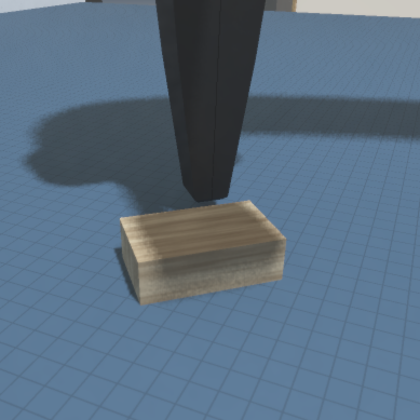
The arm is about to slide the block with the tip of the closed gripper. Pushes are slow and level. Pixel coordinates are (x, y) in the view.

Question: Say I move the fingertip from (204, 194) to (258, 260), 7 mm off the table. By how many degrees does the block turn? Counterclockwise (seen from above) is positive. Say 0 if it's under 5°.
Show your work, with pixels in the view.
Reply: In the view, it goes mostly down.
The center of mass is at (199, 248).
The push's line passes right of the center of mass.
Pushing down, right of the center of mass, turns it clockwise.
Answer: -55
